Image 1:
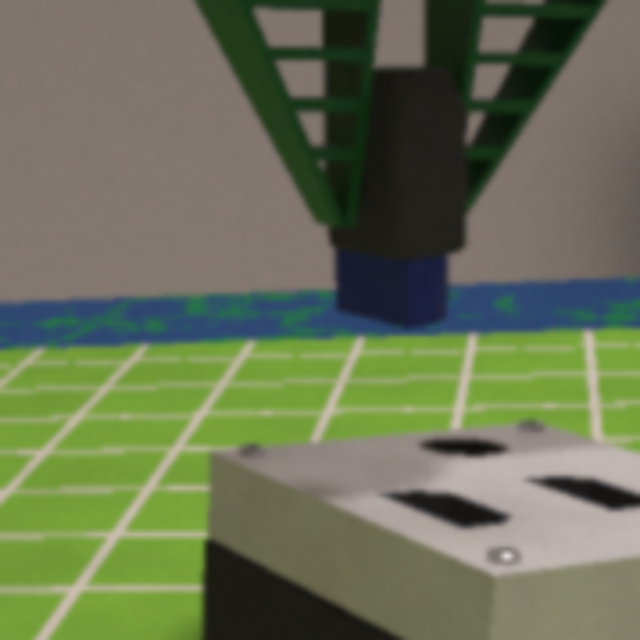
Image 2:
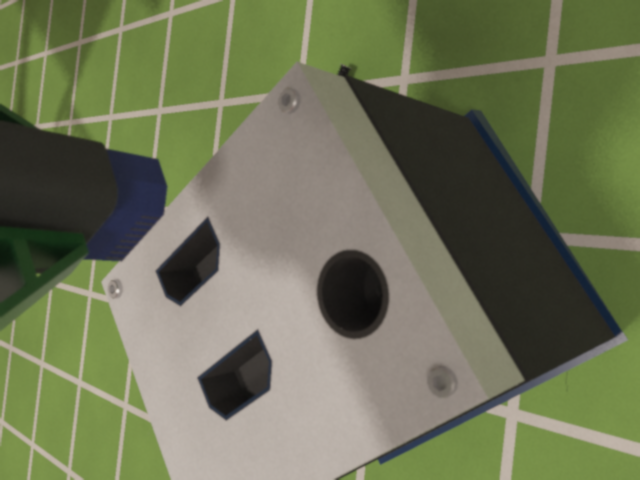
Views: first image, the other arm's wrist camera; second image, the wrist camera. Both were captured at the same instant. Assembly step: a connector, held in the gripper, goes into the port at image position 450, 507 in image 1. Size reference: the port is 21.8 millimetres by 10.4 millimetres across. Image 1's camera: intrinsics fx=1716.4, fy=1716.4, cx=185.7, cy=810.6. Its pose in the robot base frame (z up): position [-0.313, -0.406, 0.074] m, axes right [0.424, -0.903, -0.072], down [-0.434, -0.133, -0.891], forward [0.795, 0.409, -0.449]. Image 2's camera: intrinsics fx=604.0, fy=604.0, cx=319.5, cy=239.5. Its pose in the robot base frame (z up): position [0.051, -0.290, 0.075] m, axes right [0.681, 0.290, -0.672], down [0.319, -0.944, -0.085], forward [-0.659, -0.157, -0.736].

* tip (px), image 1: [396, 316]
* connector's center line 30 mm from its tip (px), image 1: [394, 116]
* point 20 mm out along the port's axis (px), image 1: [461, 378]
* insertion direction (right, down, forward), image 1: [-0.02, 0.91, 0.41]
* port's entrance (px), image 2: [189, 266]
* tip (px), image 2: [136, 216]
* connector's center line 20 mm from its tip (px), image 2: [21, 203]
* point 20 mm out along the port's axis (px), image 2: [112, 270]
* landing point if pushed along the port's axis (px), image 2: [244, 220]
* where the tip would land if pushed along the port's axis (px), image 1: [384, 478]
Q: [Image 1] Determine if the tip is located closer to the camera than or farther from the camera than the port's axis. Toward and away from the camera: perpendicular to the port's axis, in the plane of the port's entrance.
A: farther
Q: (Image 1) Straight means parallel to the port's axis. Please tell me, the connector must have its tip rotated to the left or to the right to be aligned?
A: To the left.
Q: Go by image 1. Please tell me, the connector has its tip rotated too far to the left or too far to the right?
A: Too far to the right.
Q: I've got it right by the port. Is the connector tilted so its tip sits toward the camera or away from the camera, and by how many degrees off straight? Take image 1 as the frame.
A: Tip away from the camera, 2.8°
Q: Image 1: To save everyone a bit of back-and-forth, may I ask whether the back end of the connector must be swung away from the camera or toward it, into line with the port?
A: Away
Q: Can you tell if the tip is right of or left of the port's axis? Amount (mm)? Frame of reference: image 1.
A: left, 10.9 mm
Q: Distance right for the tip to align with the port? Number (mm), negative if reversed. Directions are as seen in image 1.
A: 10.9
